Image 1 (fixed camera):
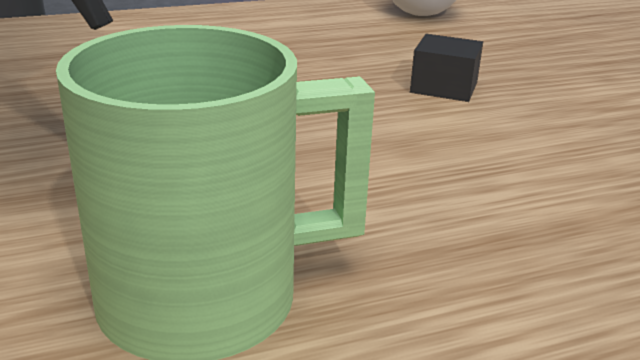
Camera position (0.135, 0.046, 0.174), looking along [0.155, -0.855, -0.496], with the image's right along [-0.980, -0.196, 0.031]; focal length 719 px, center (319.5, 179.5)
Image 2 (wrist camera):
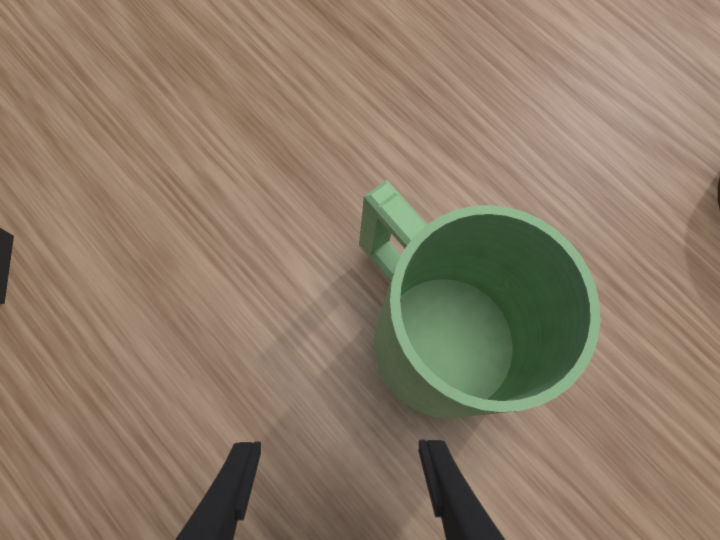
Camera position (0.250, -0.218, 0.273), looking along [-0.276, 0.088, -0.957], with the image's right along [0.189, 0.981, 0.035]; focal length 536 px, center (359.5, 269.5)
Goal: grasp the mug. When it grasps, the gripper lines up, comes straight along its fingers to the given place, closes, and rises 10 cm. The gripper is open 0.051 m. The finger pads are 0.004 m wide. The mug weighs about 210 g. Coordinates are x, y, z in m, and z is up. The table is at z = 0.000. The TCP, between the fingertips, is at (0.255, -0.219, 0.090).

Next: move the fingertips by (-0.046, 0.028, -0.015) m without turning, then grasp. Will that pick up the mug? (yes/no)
yes

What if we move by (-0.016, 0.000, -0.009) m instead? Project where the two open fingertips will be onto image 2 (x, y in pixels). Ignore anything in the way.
(258, 399) and (405, 398)

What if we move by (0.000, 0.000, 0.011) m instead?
(254, 448) and (421, 446)
